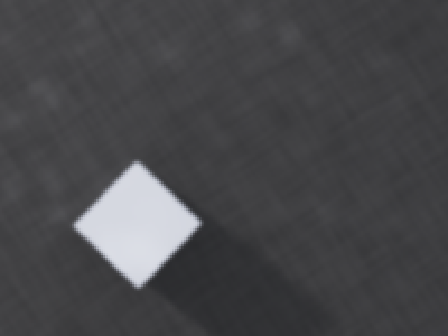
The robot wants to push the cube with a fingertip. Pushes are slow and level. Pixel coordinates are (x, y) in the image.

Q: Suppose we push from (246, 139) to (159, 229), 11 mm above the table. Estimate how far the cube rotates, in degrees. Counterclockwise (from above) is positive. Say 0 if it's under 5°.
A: -58
